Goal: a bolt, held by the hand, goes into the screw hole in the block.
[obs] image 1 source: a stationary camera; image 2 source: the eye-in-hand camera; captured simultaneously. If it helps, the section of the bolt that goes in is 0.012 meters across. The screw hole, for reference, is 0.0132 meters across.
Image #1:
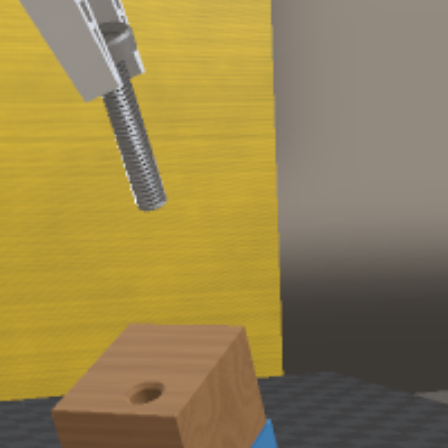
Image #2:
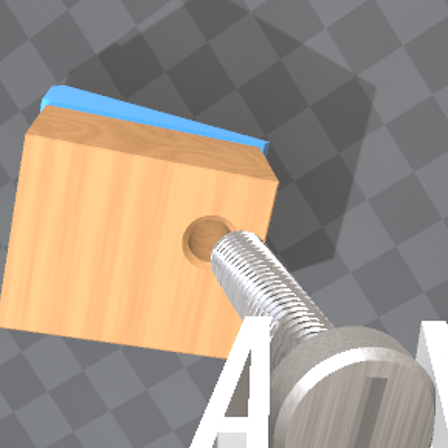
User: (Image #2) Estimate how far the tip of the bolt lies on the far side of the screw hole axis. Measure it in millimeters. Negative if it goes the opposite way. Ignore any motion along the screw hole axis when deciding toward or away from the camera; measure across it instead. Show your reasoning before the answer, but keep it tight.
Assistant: Image #2: tip at [238, 257], screw hole at [211, 243]
Image #1: tip at [152, 203], screw hole at [144, 392]
Let g be the gap along the axis, d the offset away from image #2's camera, and s the offset to the right in image #2
s ≈ 5.5 mm
In image #2 it looks 3.9 mm out along the axis: 0.31 g + 0.95 d - 0.03 s = 3.9
In image #1 it looks 67.3 mm out along the axis: 0.88 g + 0.08 d - 0.48 s = 67.3
Solving: g = 81.5 mm, d = -22.3 mm
Answer: -22.3

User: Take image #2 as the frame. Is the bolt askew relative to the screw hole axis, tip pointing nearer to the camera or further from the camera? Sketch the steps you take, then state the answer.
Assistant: If it were straight, the bolt would be seen about 20° from end-on
It's seen about 23° from end-on
Its back end leans 23 - 20 = 3° further from the camera, so its tip points nearer to the camera
Answer: Nearer

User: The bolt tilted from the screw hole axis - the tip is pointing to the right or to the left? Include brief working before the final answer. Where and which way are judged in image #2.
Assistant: Tip at [238, 257]
50 mm back along its center line: [314, 365]
If it were straight, that would be at [270, 368]
The difference has a component of 44.3 px to the right
At about 6.82 px/mm, that's 44.3 / 6.82 = 6.5 mm
Its back end leans asin(6.5 / 50) = 7° that way, so its tip points to the left
Answer: Left

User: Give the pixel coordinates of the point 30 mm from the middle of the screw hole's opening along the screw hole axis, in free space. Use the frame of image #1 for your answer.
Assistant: [127, 328]

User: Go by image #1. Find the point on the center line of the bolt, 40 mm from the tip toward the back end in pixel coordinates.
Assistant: [123, 109]

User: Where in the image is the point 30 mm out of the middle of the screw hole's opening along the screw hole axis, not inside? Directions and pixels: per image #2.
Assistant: [218, 278]

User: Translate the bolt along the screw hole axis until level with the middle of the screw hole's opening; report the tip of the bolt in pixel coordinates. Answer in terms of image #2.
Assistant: [212, 165]

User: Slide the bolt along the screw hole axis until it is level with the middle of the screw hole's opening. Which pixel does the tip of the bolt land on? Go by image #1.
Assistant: [199, 388]
